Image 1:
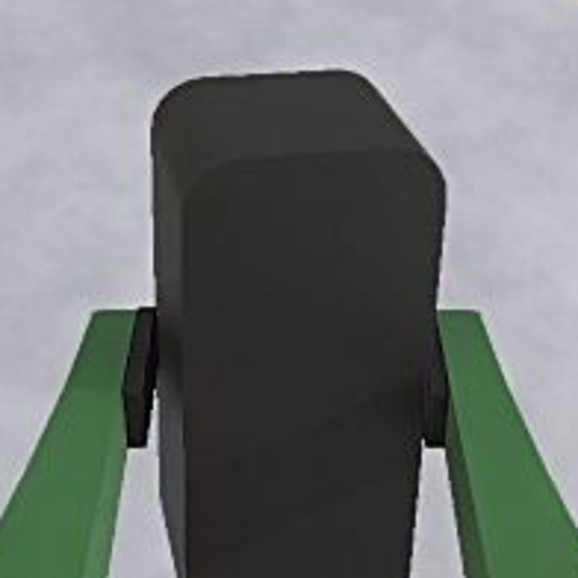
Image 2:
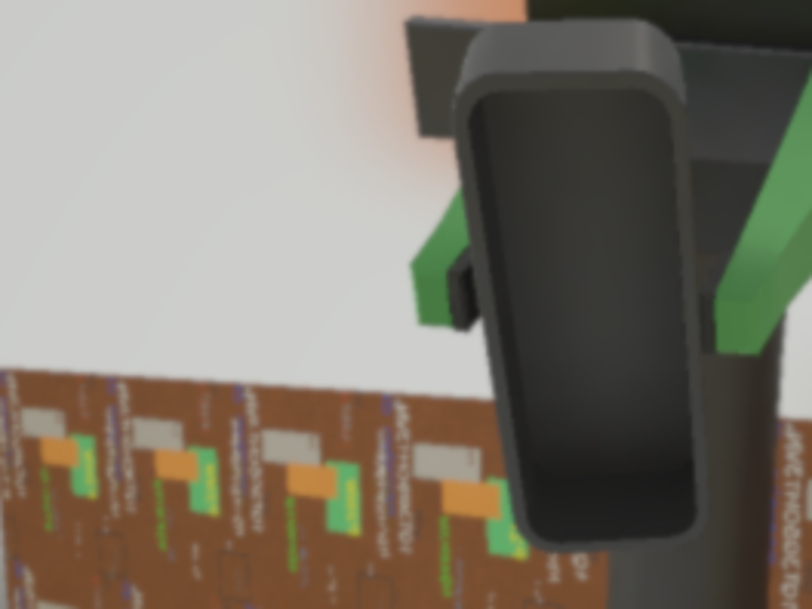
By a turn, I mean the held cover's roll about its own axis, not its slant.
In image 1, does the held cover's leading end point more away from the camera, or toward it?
away

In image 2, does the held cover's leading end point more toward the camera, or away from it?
toward

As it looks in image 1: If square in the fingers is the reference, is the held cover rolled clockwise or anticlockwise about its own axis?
clockwise

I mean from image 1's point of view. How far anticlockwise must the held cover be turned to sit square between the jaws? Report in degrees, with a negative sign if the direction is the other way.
+2
